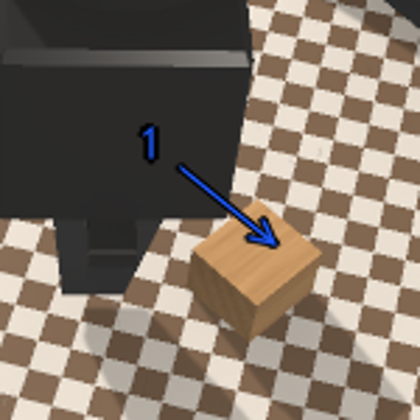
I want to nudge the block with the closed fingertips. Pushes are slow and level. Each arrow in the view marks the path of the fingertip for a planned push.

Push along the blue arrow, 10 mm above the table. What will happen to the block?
It slides, and turns clockwise by about 45° (seen from above).
